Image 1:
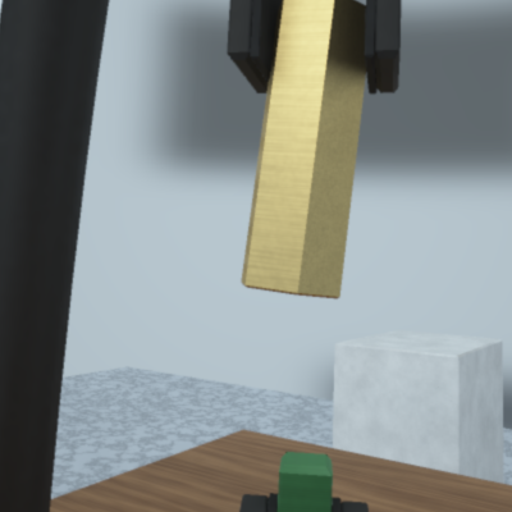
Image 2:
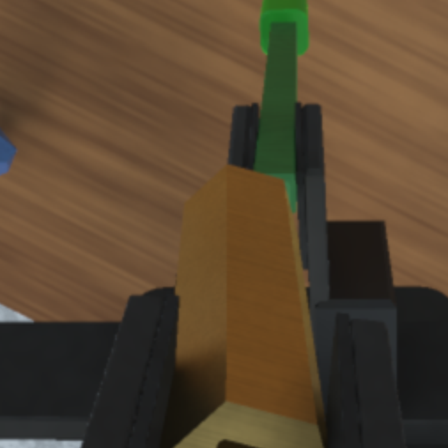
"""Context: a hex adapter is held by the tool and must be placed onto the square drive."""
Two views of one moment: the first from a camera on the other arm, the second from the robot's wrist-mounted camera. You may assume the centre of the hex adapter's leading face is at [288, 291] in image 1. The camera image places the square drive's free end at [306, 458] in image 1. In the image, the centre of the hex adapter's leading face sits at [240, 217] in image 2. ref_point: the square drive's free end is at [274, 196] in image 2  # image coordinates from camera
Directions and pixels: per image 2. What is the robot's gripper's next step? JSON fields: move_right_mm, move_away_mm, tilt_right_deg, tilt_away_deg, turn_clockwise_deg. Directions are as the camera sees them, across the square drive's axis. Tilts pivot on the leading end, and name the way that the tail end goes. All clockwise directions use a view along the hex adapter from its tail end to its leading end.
{"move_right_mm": 4.3, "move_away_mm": 7.0, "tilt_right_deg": -5, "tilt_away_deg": 1, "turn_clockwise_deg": -19}
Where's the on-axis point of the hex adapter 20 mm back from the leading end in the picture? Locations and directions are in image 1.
[306, 151]
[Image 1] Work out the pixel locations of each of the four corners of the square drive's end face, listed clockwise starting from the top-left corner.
[285, 450], [327, 453], [328, 467], [283, 464]
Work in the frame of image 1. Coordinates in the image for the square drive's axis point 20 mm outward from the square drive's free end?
[312, 293]
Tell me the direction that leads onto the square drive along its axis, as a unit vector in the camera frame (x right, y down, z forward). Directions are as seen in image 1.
[-0.05, 0.99, -0.13]
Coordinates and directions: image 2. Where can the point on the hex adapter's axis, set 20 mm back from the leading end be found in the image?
[243, 316]
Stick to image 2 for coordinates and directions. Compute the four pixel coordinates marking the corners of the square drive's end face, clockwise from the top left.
[256, 179], [291, 179], [292, 212], [257, 213]
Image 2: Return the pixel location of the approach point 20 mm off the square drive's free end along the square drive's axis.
[270, 274]
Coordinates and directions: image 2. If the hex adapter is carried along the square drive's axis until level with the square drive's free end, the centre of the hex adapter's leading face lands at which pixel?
[249, 148]
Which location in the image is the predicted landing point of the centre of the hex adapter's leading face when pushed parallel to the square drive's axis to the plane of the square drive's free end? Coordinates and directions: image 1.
[282, 439]
